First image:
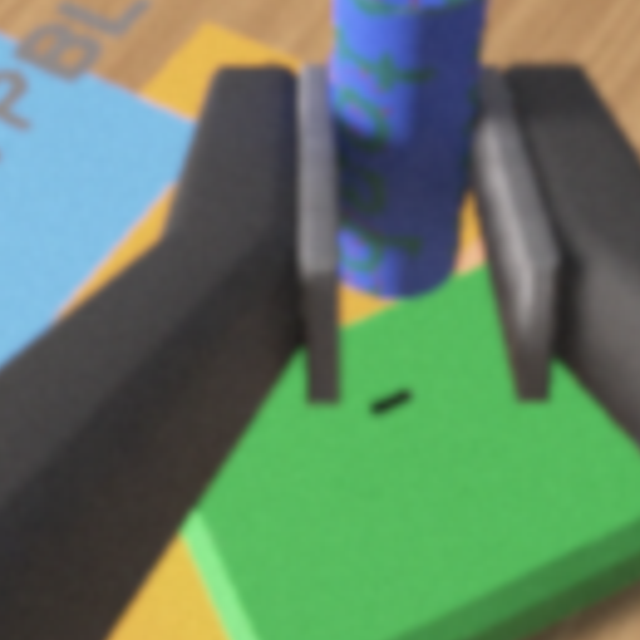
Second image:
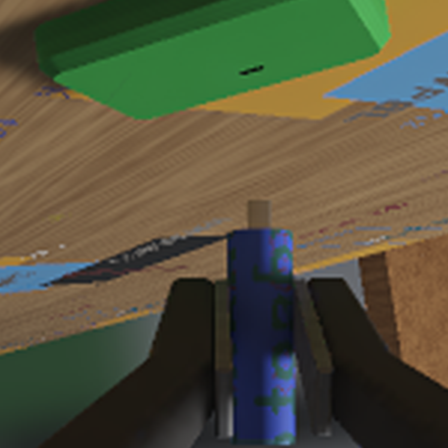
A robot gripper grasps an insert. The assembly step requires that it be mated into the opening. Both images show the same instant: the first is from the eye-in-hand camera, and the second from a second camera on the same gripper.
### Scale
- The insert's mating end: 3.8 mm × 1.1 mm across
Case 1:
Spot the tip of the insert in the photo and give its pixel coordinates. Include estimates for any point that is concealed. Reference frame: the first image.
[391, 288]

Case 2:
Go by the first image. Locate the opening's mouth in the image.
[391, 402]

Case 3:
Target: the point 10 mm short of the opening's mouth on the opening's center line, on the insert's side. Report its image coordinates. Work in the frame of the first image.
[378, 337]

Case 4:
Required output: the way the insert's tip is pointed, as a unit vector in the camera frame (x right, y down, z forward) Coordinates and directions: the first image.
[-0.02, 0.61, 0.79]

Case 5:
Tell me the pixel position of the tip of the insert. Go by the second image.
[259, 200]

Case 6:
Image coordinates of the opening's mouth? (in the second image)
[251, 70]

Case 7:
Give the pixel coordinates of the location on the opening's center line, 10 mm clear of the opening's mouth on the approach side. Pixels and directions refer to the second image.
[261, 134]

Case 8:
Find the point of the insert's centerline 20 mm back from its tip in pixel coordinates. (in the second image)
[261, 333]

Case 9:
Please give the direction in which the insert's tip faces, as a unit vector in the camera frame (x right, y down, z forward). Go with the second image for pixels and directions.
[-0.01, -1.00, 0.08]

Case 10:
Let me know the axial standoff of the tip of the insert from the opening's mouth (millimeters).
20.7

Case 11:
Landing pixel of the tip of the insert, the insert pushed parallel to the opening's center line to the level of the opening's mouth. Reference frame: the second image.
[238, 65]

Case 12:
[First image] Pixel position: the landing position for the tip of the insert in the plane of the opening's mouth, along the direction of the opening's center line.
[417, 430]

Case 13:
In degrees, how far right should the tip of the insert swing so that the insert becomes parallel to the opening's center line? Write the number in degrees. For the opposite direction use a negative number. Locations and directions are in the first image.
8

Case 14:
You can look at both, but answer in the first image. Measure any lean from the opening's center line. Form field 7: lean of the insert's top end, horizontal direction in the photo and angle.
Right, 8°

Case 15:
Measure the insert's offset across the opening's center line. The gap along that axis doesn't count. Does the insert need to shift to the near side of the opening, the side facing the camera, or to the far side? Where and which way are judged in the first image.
far

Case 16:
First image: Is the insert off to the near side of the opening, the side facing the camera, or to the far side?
near

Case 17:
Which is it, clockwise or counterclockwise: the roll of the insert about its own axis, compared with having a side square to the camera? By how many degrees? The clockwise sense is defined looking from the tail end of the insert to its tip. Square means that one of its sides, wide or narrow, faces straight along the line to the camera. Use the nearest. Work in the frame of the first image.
Can't tell exactly from this view: probably between 7 deg clockwise and 24 deg counterclockwise. A closer look or another angle would help.

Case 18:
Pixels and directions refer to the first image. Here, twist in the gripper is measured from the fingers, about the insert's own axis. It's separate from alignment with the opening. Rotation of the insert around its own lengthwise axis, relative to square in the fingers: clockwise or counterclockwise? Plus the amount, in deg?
Unclear from this view: probably between 11 deg clockwise and 21 deg counterclockwise. I'd look again from closer, or from another side.

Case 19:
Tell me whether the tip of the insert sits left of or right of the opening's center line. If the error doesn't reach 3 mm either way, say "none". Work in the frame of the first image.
none

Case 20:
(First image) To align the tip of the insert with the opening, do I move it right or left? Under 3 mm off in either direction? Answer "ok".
ok

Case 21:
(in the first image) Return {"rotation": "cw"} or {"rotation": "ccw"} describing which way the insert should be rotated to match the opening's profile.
{"rotation": "ccw"}

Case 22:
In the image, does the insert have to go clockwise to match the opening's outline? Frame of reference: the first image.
No.
